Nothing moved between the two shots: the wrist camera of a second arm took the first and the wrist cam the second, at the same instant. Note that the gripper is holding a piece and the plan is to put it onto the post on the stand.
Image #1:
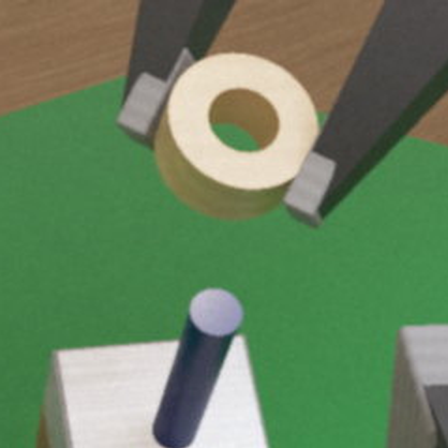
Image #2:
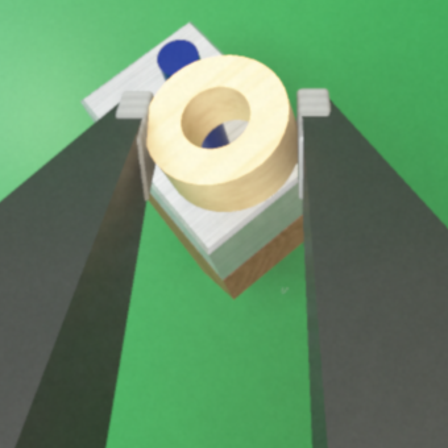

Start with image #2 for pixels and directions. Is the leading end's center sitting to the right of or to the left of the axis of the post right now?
right

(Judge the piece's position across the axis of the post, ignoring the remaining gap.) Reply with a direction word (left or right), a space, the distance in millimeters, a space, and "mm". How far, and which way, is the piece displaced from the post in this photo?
right 3.7 mm

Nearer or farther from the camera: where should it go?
farther

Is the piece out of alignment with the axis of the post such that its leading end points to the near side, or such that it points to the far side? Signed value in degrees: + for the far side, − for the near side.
-4

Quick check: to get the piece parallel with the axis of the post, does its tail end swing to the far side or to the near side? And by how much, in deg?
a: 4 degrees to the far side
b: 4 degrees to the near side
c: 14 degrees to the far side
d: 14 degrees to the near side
b

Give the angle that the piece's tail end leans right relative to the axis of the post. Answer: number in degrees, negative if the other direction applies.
-5

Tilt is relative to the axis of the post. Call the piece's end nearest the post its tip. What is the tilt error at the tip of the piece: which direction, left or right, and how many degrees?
Right, 5°

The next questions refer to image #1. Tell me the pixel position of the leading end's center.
[226, 155]

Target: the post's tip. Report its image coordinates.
[216, 312]

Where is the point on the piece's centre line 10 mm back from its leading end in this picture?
[241, 125]

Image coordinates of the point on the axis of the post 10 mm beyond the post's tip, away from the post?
[227, 281]

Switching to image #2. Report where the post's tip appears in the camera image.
[177, 57]

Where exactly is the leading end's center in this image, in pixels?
[232, 149]

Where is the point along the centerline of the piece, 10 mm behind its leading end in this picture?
[217, 121]

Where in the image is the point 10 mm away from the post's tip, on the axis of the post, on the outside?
[166, 28]

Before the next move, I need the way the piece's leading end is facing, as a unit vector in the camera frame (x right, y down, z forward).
[0.22, 0.47, 0.85]

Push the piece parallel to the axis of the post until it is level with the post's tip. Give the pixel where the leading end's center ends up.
[237, 162]

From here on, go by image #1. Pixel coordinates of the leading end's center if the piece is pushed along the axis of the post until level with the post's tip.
[220, 174]
